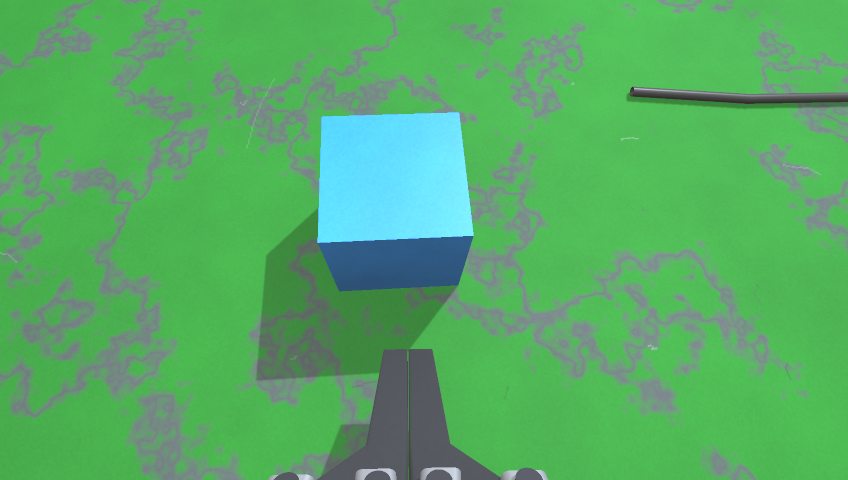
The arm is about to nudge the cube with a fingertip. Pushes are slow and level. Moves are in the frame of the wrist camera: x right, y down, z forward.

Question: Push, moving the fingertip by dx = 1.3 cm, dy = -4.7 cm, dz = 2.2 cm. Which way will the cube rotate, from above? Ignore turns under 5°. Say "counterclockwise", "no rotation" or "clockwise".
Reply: counterclockwise

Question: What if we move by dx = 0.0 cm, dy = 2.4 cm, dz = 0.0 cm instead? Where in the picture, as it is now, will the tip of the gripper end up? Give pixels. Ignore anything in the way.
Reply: (408, 477)
